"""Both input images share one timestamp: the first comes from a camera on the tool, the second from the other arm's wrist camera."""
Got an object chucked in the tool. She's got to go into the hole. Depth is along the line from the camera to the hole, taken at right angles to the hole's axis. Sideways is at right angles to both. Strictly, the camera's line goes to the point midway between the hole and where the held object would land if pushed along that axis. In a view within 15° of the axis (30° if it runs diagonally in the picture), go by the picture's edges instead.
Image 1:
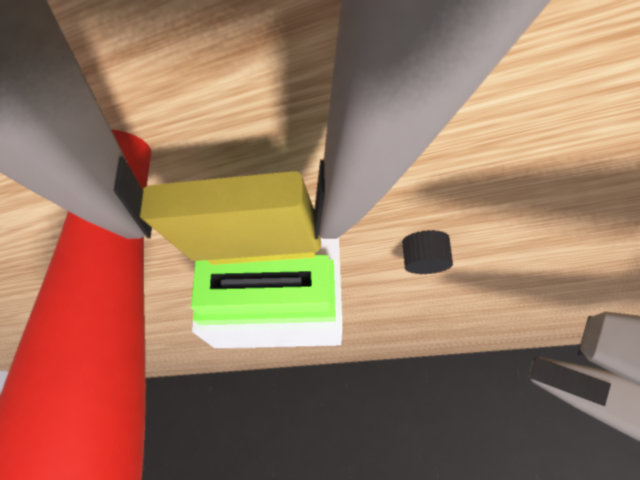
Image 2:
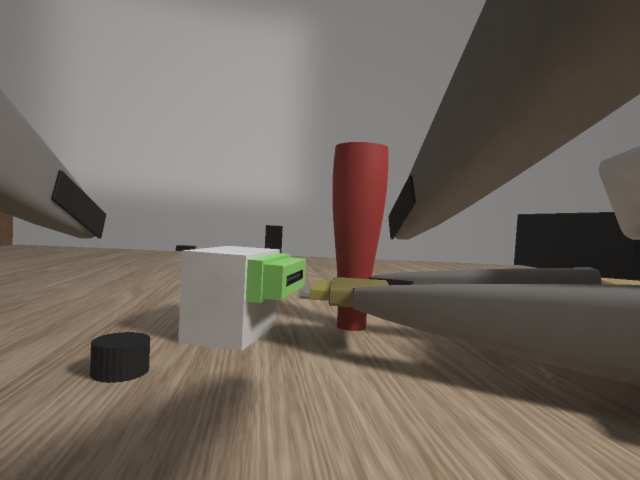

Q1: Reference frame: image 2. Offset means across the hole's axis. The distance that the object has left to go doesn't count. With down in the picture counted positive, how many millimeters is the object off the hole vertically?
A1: 5 mm
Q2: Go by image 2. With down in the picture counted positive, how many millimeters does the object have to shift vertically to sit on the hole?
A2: -5 mm
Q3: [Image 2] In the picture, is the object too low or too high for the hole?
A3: It's too low in the picture.
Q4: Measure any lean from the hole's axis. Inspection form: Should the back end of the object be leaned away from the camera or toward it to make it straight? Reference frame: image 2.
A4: The back end should be leaned 7° toward the camera.
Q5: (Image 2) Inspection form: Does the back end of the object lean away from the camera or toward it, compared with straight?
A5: The back end leans 7° away from the camera.
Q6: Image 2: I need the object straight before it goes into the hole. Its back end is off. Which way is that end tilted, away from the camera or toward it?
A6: Away from the camera.
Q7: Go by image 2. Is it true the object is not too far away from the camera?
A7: Yes
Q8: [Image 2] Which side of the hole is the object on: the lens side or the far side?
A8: the lens side
